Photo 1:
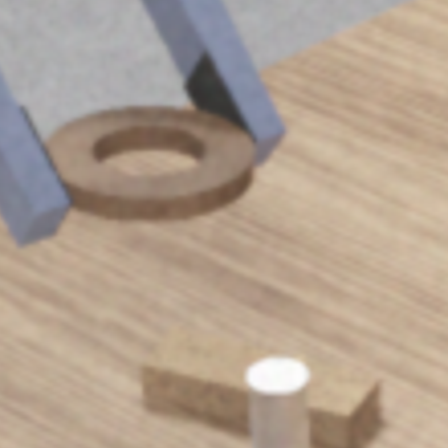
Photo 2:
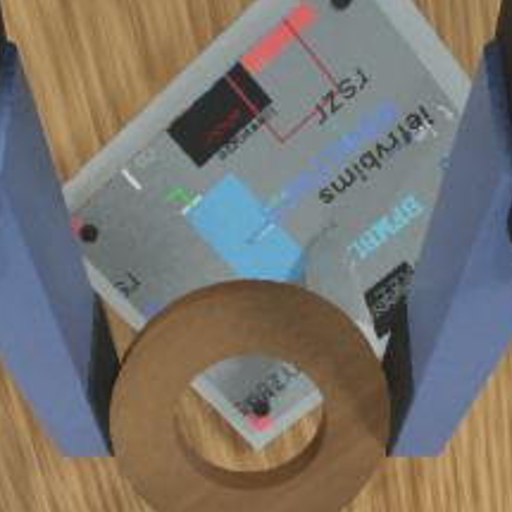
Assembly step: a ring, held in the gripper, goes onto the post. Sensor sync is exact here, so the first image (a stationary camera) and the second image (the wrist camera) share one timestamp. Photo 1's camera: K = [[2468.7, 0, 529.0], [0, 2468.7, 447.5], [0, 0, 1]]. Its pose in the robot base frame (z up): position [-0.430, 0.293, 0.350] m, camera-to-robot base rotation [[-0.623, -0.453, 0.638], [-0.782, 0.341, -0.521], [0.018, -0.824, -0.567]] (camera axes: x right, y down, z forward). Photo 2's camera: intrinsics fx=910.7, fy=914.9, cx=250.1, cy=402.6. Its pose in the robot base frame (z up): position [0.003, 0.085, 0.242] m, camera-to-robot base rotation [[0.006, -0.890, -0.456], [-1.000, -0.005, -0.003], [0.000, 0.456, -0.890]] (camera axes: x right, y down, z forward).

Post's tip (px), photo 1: (277, 375)
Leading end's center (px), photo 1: (149, 175)
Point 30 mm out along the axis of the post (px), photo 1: (271, 247)
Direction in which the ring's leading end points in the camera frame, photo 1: [-0.05, 0.84, 0.54]
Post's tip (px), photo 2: (348, 347)
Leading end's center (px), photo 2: (249, 408)
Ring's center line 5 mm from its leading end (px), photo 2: (251, 424)
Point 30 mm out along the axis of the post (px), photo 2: (365, 419)
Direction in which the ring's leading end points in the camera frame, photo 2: [-0.05, -0.45, 0.89]
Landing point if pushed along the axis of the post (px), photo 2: (249, 294)
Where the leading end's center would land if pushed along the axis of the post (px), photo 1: (165, 383)

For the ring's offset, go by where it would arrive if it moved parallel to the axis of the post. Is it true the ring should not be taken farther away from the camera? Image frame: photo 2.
No

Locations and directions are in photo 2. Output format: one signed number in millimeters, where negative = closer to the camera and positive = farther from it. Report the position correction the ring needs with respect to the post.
14

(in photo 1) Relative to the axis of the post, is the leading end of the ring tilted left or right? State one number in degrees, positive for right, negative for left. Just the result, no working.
-2

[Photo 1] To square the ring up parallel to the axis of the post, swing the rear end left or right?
Left
